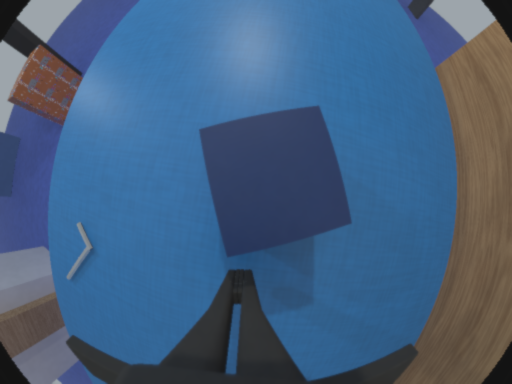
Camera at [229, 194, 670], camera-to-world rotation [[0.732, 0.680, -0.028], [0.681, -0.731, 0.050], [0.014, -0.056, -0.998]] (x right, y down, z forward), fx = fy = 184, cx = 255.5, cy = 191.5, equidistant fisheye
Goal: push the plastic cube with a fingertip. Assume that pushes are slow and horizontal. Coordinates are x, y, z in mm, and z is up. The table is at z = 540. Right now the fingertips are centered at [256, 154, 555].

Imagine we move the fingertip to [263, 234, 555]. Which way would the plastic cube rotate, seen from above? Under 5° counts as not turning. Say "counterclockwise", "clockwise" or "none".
counterclockwise

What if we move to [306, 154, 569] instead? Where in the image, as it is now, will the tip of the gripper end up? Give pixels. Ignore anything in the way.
[296, 324]

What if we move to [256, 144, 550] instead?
[232, 280]

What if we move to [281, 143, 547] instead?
[257, 300]

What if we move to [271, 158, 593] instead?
[265, 316]
